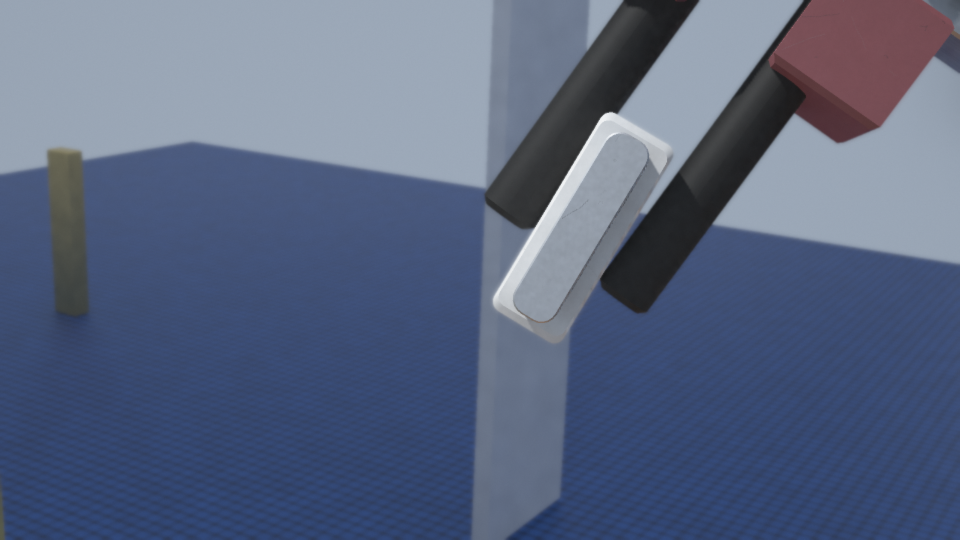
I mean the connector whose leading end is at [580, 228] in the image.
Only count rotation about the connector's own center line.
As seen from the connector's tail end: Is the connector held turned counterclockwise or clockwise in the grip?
clockwise

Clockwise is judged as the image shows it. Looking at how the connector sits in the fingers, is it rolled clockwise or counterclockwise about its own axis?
counterclockwise

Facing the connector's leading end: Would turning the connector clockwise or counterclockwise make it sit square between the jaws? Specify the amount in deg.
clockwise, 5°

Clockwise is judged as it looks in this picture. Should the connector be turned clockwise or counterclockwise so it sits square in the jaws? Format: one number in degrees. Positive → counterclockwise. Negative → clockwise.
-5
